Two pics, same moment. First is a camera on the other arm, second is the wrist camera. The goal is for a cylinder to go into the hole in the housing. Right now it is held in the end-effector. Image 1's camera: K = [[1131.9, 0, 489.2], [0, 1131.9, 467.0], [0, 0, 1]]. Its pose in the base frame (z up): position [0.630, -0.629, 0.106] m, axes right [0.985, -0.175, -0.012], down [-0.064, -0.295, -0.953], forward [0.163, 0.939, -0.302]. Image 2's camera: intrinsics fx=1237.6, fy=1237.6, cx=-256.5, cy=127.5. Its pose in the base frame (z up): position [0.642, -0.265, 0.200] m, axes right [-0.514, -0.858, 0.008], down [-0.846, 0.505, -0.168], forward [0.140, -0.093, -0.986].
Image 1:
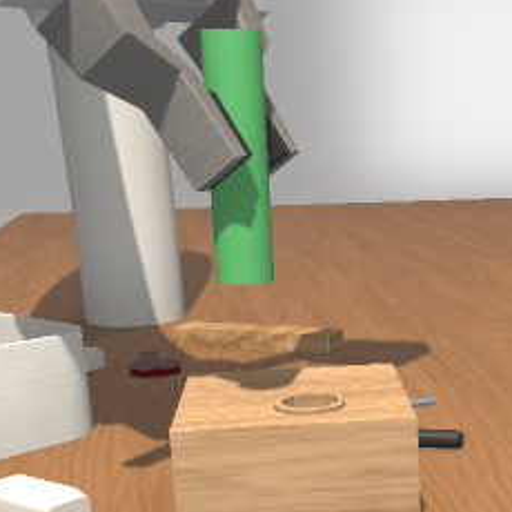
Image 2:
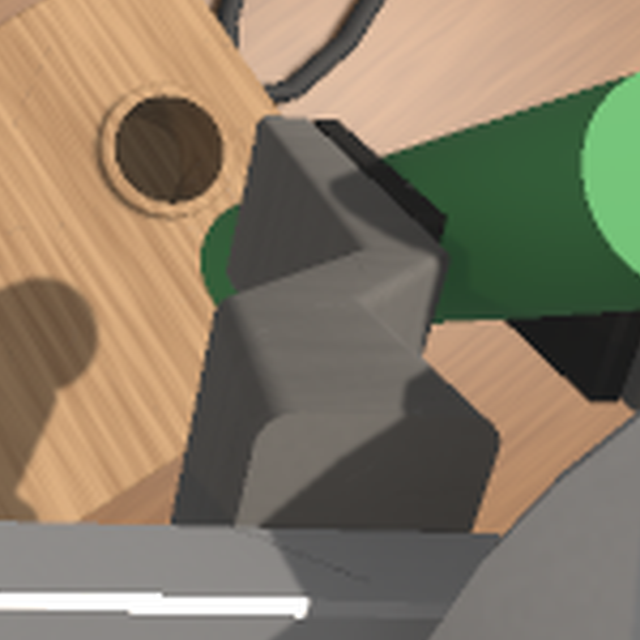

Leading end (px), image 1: (245, 280)
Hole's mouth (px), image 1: (309, 400)
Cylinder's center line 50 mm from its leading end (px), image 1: (233, 82)
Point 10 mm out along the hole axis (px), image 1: (307, 363)
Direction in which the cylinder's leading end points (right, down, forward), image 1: [-0.01, 0.95, 0.32]
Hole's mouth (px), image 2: (169, 149)
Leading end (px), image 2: (267, 265)
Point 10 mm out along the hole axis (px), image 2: (195, 137)
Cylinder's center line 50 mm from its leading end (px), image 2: (570, 206)
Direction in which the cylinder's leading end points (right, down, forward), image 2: [-0.02, 0.19, 0.98]
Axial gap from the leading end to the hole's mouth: 31 mm
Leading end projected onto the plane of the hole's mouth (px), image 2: (169, 279)
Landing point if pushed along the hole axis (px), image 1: (254, 394)
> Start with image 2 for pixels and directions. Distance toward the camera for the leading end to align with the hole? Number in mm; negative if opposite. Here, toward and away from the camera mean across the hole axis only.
-6
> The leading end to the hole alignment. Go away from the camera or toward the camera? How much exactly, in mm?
Away, 6 mm
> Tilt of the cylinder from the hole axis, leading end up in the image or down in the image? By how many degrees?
Down, 1 deg
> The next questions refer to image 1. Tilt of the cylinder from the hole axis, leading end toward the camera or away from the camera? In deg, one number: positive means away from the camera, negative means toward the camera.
1
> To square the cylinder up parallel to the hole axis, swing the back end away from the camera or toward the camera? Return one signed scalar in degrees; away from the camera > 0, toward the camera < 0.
1
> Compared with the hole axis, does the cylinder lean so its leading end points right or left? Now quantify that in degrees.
Left, 1 deg
